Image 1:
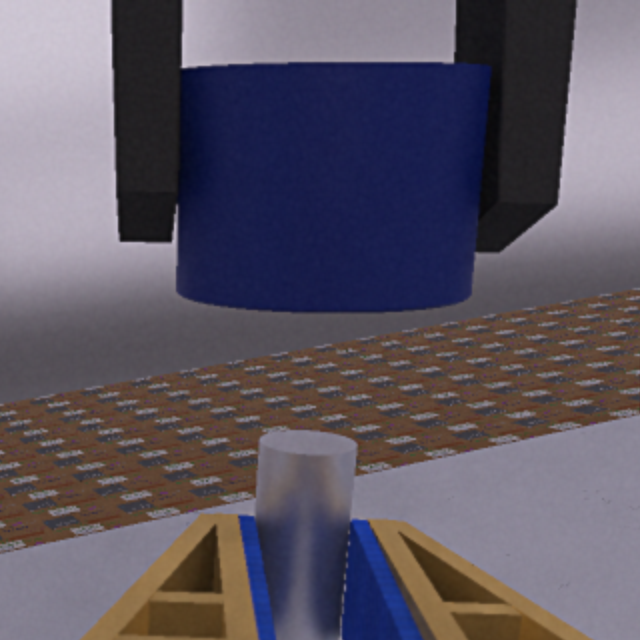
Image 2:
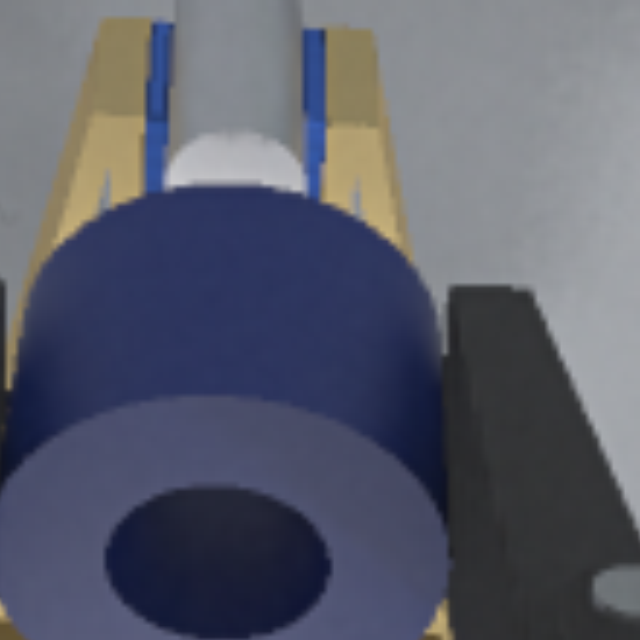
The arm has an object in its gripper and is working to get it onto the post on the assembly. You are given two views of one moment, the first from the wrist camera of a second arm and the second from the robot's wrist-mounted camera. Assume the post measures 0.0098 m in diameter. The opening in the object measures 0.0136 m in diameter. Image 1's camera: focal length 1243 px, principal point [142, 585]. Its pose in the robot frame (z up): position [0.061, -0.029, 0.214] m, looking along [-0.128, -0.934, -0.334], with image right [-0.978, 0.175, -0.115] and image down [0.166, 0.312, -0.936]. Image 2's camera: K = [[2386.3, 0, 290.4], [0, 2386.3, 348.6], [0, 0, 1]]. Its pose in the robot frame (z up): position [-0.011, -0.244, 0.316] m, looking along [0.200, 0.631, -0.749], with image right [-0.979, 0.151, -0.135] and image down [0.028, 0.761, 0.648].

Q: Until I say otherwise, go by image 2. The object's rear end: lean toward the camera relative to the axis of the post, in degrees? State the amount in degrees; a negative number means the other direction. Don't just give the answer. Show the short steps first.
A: Leading end at [231, 346]
10 mm back along its center line: [224, 452]
If it were straight, that would be at [230, 454]
The difference has a component of 1.7 px toward the camera
At about 11.27 px/mm, that's 1.7 / 11.27 = 0.2 mm
Its rear end leans asin(0.2 / 10) = 1° that way, so its leading end points away from the camera
Answer: 1
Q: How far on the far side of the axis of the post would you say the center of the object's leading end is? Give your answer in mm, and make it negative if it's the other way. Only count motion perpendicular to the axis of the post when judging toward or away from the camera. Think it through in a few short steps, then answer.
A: Image 2: leading end at [231, 346], post at [235, 186]
Image 1: leading end at [321, 293], post at [308, 442]
Let g be the gap along the axis, d the offset away from image 2's camera, and s the offset to the right in image 2
s ≈ -0.1 mm
In image 2 it looks 10.5 mm out along the axis: 0.63 g + 0.78 d = 10.5
In image 1 it looks 14.1 mm out along the axis: 0.97 g - 0.24 d + 0.03 s = 14.1
Solving: g = 14.9 mm, d = 1.4 mm
Answer: 1.4
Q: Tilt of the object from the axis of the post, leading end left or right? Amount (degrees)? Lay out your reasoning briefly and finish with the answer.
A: Leading end at [231, 346]
10 mm back along its center line: [224, 452]
If it were straight, that would be at [230, 454]
The difference has a component of 5.1 px left
At about 15.94 px/mm, that's 5.1 / 15.94 = 0.3 mm
Its rear end leans asin(0.3 / 10) = 2° that way, so its leading end points right
Answer: 2° right
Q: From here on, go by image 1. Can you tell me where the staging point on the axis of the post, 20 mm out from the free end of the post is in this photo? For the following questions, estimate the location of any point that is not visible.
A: [324, 236]
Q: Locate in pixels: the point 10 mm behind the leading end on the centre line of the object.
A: [326, 183]
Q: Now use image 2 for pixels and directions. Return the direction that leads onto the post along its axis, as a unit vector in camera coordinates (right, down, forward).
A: [-0.01, -0.68, 0.74]
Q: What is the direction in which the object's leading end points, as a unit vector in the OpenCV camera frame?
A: [0.02, -0.66, 0.75]
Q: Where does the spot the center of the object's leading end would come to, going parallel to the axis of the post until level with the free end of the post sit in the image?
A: [234, 203]
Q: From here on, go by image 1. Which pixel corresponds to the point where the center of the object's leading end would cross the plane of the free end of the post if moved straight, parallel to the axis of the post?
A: [309, 445]
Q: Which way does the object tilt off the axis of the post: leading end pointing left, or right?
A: Right
